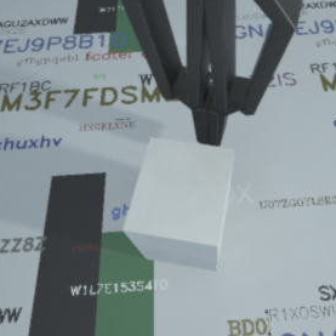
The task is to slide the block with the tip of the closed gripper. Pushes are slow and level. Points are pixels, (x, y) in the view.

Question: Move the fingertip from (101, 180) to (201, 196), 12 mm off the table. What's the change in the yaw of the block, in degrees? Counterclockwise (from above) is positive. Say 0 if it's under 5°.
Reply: -58
